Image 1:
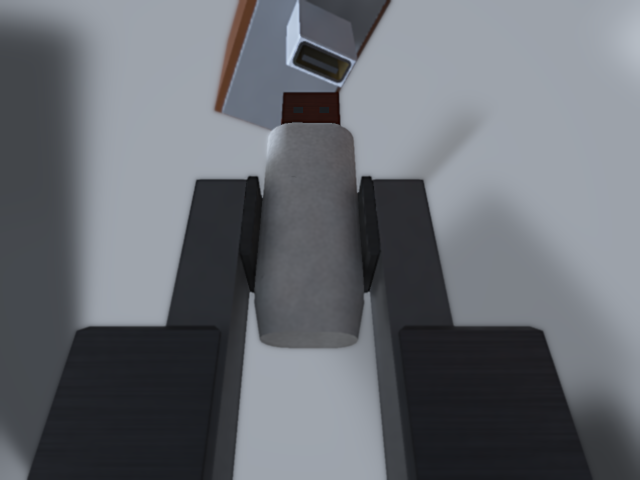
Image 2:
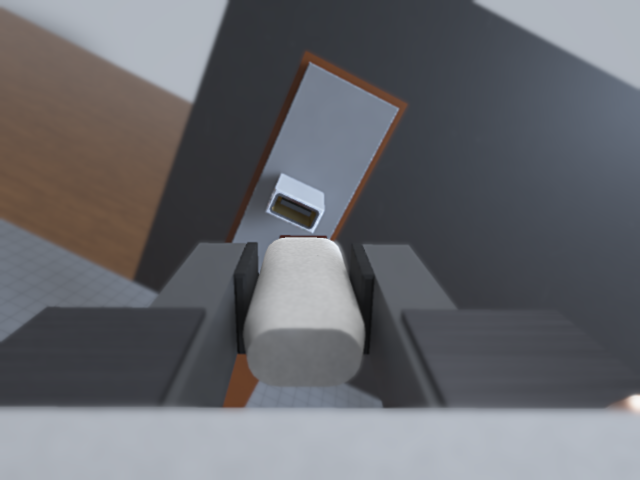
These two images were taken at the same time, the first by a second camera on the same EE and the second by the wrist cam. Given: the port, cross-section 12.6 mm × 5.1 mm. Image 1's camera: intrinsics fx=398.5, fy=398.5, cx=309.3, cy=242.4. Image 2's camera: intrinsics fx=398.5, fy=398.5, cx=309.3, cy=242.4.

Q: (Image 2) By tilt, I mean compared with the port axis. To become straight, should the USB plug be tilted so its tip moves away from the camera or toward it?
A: It should be tilted so its tip moves toward the camera.
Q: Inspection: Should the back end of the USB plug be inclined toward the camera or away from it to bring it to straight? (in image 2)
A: The back end should be inclined 6° away from the camera.
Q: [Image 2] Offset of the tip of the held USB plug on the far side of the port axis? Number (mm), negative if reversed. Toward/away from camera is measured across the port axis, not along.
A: +2
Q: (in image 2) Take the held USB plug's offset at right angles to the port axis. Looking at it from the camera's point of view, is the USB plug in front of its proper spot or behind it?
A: behind
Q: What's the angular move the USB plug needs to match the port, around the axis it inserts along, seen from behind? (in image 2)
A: 25 degrees clockwise
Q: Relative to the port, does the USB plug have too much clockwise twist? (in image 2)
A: No.
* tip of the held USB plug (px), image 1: x=311, y=100
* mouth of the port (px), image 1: x=322, y=63
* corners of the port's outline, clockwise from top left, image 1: x=303, y=43, x=349, y=63, x=339, y=81, x=294, y=62
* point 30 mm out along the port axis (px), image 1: x=328, y=141
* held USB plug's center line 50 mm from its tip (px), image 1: x=308, y=324
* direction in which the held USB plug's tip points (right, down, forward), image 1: [0.01, -0.86, 0.51]
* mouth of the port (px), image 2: x=294, y=211
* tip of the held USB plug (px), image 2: x=303, y=243
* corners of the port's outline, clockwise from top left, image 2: x=278, y=195, x=317, y=212, x=310, y=227, x=271, y=210
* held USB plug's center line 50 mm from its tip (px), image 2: x=304, y=347
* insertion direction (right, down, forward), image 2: [0.02, -0.38, 0.93]
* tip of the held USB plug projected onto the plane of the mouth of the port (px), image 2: x=305, y=219
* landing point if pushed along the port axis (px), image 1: x=308, y=53
